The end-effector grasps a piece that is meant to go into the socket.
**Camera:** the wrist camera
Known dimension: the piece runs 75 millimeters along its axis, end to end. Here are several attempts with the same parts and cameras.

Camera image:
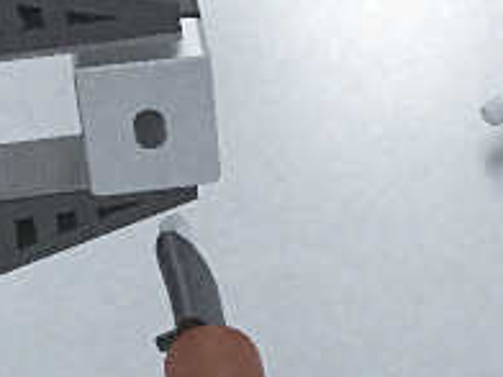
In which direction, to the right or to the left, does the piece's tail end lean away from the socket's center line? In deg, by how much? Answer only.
right, 3.8 deg
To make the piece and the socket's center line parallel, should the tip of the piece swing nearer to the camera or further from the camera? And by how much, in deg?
0.0 deg
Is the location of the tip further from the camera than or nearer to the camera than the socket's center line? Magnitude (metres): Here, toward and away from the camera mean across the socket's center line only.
further, 0.0004 m
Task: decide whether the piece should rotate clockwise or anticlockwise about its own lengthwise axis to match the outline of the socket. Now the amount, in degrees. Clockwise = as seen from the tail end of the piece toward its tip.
clockwise, 17.7 deg
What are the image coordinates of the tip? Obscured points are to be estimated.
(175,228)
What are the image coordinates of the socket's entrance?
(149,129)
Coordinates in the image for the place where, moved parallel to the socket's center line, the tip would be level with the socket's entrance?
(160,130)
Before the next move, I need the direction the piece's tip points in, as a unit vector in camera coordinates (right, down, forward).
[-0.21, -0.60, 0.77]

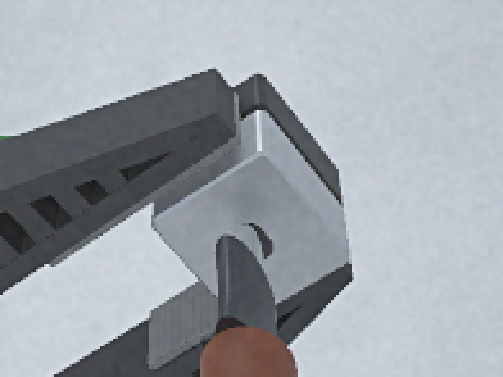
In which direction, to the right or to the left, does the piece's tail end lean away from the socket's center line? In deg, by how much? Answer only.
left, 0.1 deg
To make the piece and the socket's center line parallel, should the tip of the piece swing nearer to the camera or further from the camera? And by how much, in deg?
further, 0.1 deg
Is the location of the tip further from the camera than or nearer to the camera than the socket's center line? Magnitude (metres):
nearer, 0.0033 m
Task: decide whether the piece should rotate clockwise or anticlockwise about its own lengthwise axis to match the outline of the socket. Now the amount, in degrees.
anticlockwise, 15.8 deg
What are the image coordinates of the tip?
(245,239)
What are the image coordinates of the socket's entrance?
(252,242)
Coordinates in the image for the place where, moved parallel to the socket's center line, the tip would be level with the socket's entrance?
(244,220)
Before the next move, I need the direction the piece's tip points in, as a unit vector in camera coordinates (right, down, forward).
[-0.04, -0.57, 0.82]

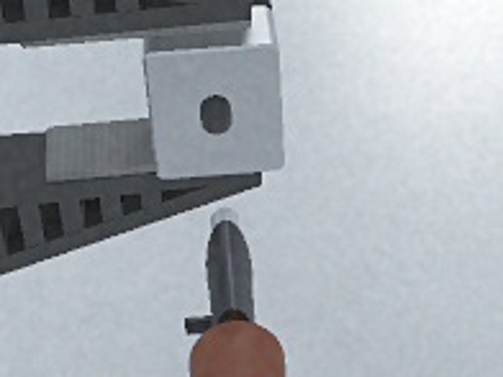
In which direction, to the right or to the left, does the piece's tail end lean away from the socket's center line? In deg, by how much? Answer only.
0.0 deg
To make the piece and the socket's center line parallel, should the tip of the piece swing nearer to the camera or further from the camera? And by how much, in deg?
0.0 deg
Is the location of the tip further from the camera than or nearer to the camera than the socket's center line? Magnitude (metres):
0.0000 m
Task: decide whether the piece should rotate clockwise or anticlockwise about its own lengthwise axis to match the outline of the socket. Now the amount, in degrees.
0.0 deg
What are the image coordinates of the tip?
(225,222)
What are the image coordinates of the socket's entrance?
(216,115)
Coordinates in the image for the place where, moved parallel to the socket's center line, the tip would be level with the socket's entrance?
(216,115)
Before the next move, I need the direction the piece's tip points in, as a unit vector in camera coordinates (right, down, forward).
[-0.08, -0.62, 0.78]

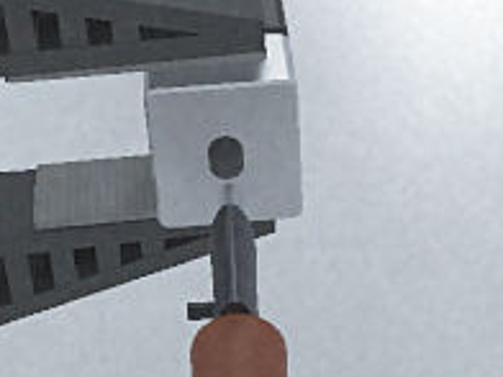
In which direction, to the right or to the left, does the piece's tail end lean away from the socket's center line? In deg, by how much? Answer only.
left, 1.4 deg
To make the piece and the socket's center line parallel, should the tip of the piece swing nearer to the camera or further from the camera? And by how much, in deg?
further, 4.0 deg
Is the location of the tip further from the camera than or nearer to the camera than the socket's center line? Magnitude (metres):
further, 0.0031 m
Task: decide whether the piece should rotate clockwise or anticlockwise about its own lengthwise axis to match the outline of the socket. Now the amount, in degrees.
0.0 deg
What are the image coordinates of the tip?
(230,198)
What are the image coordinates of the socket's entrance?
(226,158)
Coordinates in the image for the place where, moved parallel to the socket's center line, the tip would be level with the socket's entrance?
(228,179)
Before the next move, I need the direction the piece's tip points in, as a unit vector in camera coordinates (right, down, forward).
[-0.06, -0.68, 0.73]

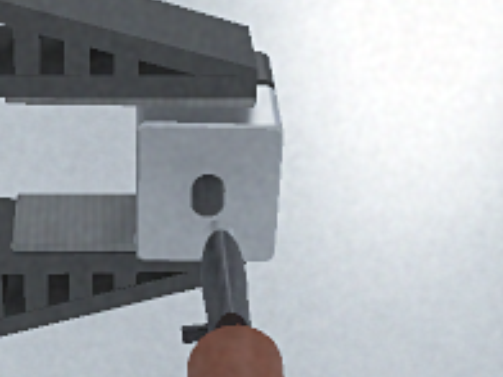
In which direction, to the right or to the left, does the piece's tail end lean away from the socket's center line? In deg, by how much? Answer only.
right, 1.2 deg
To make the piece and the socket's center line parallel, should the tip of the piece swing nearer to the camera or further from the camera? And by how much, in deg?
further, 1.6 deg
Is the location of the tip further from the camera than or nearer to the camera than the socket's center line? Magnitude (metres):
further, 0.0013 m
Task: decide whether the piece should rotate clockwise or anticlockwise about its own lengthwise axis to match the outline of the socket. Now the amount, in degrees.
clockwise, 6.7 deg
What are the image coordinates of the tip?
(217,235)
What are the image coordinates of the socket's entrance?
(208,195)
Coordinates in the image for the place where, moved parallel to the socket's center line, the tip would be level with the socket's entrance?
(215,204)
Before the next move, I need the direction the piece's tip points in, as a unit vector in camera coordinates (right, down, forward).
[-0.11, -0.58, 0.81]

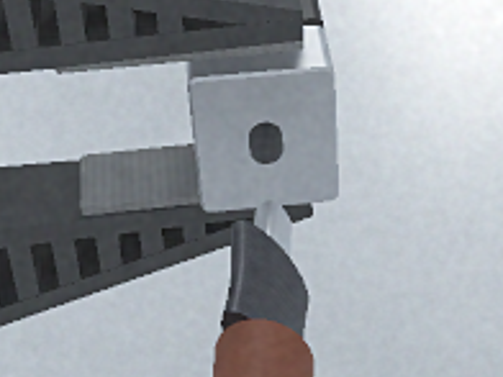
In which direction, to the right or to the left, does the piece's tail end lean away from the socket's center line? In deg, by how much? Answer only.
left, 6.7 deg
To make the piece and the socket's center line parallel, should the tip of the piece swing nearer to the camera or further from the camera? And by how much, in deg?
further, 0.5 deg
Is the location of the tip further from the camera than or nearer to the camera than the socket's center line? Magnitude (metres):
further, 0.0033 m
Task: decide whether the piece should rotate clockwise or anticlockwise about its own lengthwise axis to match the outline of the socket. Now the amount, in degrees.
clockwise, 27.6 deg
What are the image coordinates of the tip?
(274,215)
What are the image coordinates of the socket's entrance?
(266,143)
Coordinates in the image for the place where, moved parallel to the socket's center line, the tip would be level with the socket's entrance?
(267,165)
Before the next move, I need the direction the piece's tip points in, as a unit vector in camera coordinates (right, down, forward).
[0.03, -0.64, 0.77]

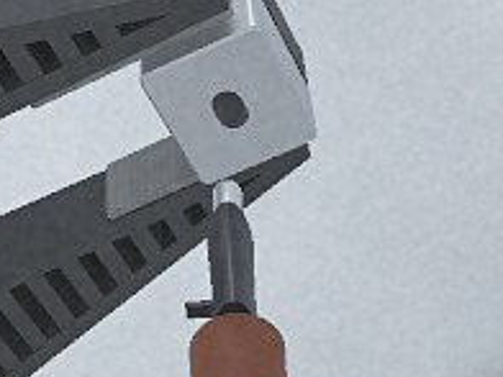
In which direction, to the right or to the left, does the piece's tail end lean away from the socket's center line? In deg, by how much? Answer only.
left, 0.7 deg
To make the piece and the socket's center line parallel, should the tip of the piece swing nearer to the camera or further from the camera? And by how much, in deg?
further, 4.1 deg
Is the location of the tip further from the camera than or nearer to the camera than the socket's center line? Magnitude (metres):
nearer, 0.0041 m
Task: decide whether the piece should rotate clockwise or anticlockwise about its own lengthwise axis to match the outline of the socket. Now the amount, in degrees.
anticlockwise, 22.3 deg
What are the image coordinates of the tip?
(227,194)
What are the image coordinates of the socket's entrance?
(230,109)
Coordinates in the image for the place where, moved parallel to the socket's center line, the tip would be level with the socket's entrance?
(218,84)
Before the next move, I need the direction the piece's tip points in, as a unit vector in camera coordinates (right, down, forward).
[-0.07, -0.69, 0.72]

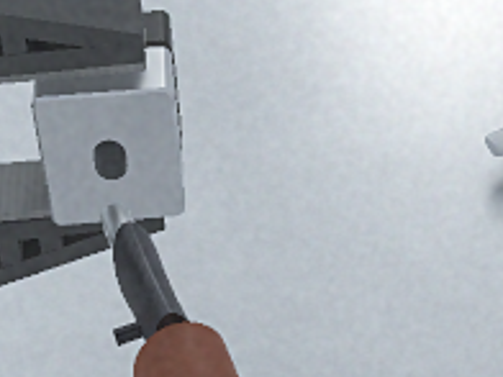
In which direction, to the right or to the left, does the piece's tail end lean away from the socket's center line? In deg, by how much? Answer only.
right, 16.0 deg
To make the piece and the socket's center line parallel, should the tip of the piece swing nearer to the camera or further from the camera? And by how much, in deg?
further, 1.9 deg
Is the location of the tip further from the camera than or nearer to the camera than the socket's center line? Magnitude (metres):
nearer, 0.0041 m
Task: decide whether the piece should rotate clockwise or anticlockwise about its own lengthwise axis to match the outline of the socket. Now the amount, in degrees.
clockwise, 5.2 deg
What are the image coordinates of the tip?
(115,218)
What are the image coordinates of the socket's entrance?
(110,160)
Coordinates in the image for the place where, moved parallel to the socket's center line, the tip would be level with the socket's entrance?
(117,133)
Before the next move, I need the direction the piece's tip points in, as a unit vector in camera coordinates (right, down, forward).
[-0.35, -0.63, 0.70]
